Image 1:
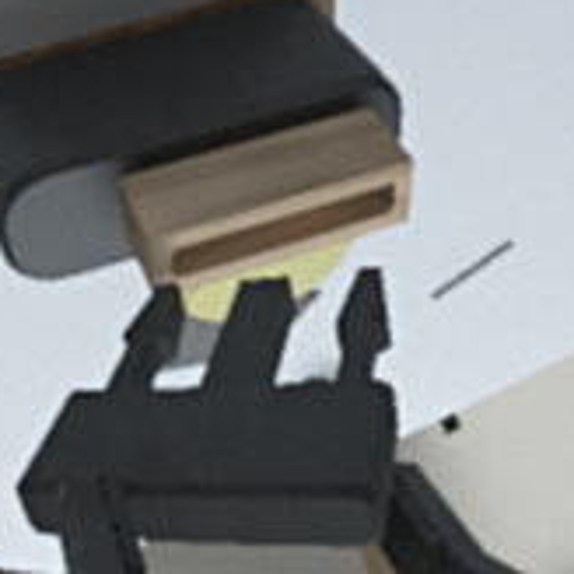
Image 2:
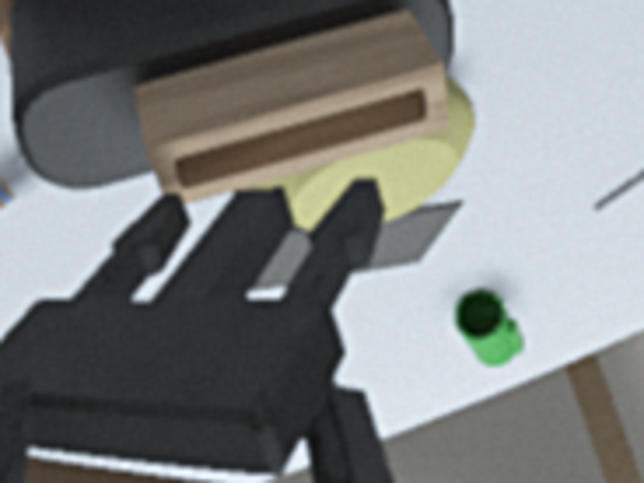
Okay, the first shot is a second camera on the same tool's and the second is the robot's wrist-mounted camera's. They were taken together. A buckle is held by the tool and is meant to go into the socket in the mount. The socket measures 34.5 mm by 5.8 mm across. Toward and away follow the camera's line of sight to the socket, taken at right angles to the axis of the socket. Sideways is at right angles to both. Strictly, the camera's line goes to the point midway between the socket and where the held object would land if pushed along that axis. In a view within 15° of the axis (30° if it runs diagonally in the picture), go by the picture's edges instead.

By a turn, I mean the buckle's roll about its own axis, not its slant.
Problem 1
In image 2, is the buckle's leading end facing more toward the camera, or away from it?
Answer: away
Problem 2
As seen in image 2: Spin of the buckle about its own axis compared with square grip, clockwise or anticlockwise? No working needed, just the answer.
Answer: anticlockwise
